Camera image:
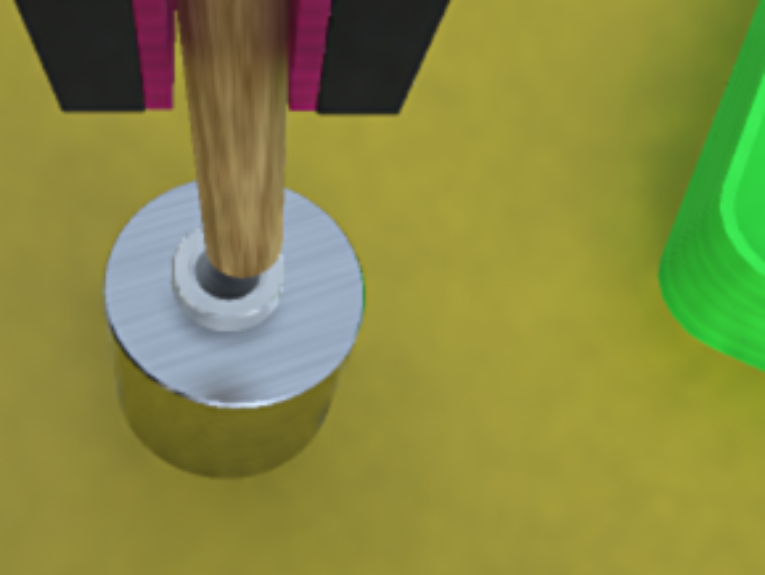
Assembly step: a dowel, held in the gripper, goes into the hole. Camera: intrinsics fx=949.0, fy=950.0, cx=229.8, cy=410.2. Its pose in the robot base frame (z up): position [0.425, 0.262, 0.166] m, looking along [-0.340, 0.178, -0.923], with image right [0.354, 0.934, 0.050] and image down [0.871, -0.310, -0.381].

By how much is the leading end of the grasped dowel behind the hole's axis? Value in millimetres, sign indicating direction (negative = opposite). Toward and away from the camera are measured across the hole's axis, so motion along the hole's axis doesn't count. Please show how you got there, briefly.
Leading end at x=243, y=242, hole at x=228, y=267
Gap along the axis ≈ 23.6 mm
Pushed straight in, it lands at x=233, y=328
Its miss has a component of 59.6 px toward the viewer
Scale that way ≈ 5.76 px/mm
Offset = 59.6 / 5.76 = 10.3 mm
Answer: -10.3
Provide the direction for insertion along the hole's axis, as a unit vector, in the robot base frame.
[0.00, 0.00, -1.00]
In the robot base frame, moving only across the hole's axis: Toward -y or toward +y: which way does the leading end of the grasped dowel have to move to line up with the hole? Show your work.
Move to the right ≈ -1.8 mm, along [0.44, 0.90, 0.00]
Move away from the viewer ≈ 10.4 mm, along [-0.90, 0.44, 0.00]
y: -1.8 × 0.9 + 10.4 × 0.44 = 3.0 mm
Answer: +y
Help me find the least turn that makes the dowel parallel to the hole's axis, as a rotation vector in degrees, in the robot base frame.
[-5, -1, 0]
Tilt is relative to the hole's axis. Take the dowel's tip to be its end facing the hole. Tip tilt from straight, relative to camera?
3° away from the camera.
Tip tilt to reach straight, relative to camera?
3° toward the camera.
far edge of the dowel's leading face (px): x=246, y=209
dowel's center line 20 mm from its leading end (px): x=239, y=148
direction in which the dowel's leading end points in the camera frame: [0.03, 0.34, 0.94]
